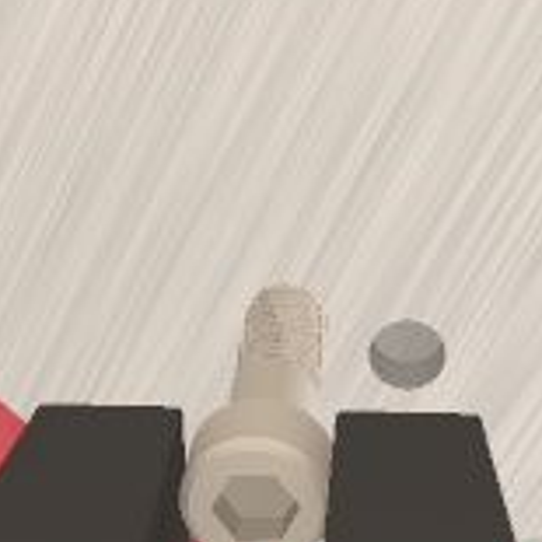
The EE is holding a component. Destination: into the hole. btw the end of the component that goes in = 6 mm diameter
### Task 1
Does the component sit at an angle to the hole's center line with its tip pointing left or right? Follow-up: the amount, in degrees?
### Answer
0.0°
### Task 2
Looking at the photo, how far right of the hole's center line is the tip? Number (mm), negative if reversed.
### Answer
-10
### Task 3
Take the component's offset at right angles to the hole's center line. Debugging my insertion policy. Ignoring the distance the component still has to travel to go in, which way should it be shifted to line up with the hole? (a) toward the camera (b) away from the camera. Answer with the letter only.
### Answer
b
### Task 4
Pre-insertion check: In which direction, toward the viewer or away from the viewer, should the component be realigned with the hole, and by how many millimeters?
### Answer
Away from the viewer, 11 mm
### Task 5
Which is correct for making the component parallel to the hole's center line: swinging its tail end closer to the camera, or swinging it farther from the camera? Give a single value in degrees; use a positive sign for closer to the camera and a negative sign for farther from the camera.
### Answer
0.0
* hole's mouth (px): [407, 355]
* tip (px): [286, 318]
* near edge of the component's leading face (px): [289, 282]
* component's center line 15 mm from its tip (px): [270, 420]
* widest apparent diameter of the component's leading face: 79 px
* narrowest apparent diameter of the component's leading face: 70 px
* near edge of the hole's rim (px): [410, 320]
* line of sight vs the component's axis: 26.7°
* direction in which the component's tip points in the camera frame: [0.01, -0.49, 0.87]
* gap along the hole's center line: 16 mm
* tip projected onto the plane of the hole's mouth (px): [301, 230]
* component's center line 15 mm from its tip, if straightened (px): [270, 420]
